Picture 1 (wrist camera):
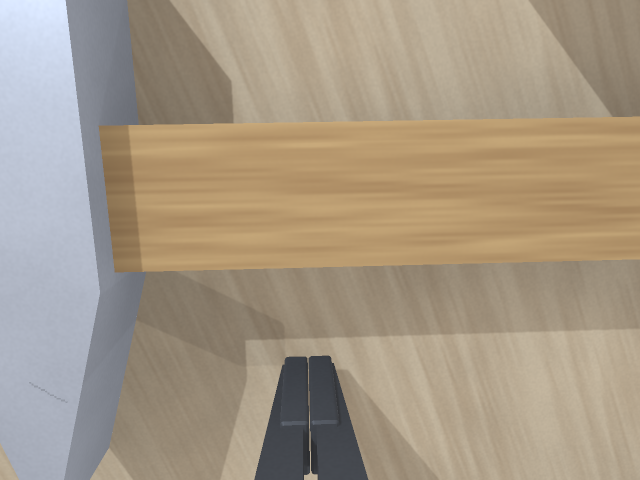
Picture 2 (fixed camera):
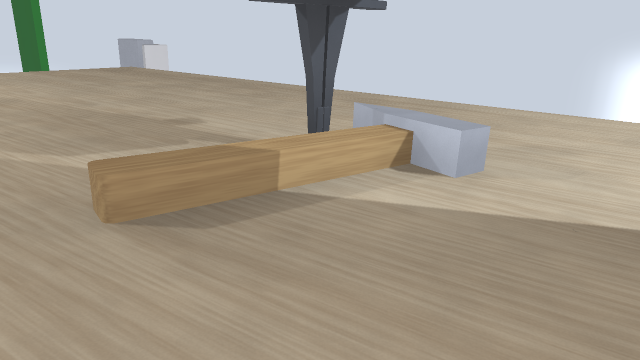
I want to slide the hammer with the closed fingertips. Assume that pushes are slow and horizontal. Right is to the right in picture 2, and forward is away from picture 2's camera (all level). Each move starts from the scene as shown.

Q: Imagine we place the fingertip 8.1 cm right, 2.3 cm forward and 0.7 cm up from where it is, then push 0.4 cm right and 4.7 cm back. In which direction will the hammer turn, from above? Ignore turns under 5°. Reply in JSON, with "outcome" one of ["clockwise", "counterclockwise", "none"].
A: {"outcome": "clockwise"}

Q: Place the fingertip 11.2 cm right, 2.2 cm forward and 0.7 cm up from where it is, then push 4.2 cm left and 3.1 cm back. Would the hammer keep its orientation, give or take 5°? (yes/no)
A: yes

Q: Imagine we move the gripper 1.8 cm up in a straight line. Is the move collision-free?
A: Yes

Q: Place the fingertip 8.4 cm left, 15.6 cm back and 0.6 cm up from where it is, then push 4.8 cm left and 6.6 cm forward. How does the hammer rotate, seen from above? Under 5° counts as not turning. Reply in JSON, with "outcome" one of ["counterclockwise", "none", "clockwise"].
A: {"outcome": "clockwise"}

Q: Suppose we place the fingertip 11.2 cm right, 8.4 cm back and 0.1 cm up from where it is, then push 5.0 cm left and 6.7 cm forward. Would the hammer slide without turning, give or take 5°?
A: Yes.

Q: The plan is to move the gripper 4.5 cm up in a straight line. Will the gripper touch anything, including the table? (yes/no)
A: no

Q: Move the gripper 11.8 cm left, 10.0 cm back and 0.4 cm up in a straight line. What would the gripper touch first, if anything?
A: Nothing

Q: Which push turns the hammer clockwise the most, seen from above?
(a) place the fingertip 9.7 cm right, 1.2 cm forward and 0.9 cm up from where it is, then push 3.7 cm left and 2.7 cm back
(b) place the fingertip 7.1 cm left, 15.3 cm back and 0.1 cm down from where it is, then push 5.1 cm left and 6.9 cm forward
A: (b)

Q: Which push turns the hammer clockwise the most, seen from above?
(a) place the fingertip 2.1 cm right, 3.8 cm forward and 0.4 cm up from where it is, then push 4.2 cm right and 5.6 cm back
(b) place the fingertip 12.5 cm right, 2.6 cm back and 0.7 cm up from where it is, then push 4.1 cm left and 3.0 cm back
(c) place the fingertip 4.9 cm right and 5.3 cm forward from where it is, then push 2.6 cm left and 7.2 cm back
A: (b)

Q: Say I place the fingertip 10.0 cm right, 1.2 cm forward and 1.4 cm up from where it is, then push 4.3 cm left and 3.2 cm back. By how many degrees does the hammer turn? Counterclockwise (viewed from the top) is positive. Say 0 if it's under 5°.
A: 0
